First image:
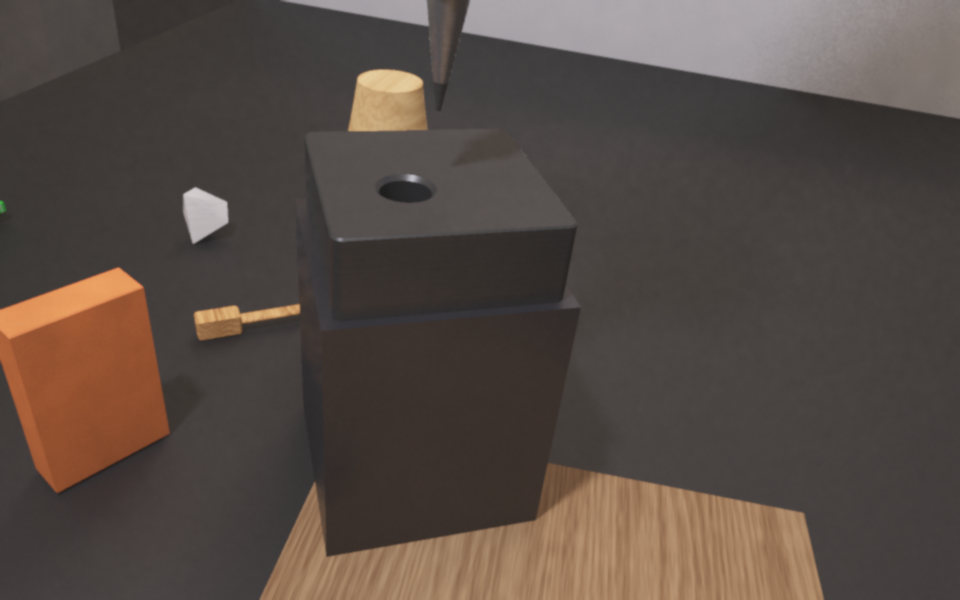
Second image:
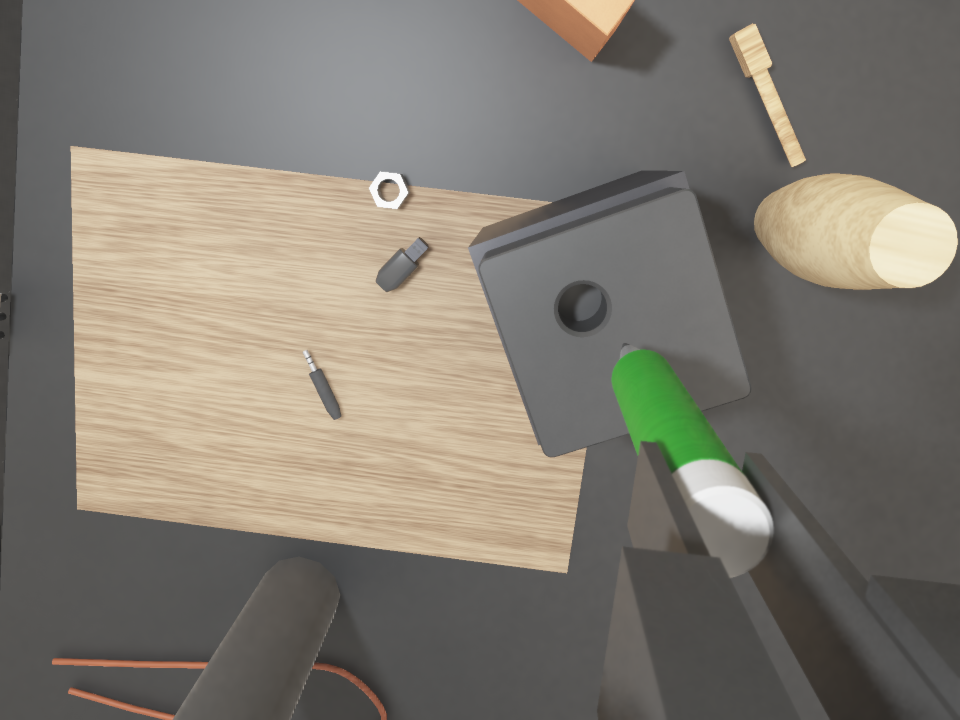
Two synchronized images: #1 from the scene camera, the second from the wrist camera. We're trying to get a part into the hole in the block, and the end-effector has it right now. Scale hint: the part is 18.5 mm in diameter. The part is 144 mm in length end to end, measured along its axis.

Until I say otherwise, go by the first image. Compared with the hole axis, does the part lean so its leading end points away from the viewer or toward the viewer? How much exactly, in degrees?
0.2 degrees away
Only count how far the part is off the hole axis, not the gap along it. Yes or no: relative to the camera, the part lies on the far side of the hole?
Yes
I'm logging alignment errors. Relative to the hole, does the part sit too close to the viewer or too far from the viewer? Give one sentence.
It sits too far from the viewer.
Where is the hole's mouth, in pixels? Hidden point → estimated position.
x=405, y=188
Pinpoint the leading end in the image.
x=438, y=110
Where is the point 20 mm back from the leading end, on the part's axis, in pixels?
x=443, y=54
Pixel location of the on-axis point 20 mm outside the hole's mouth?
x=408, y=136
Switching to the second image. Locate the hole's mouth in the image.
x=582, y=309
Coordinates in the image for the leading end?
x=624, y=345
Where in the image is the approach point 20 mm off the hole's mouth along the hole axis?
x=586, y=318
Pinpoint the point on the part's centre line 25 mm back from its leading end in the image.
x=634, y=363
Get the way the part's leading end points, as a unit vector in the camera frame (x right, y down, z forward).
[0.06, -0.26, 0.96]
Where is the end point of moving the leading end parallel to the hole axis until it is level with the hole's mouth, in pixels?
x=616, y=331
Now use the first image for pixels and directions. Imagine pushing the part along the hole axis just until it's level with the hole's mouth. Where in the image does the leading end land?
x=433, y=174
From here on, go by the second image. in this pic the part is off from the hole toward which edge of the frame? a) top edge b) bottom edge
b
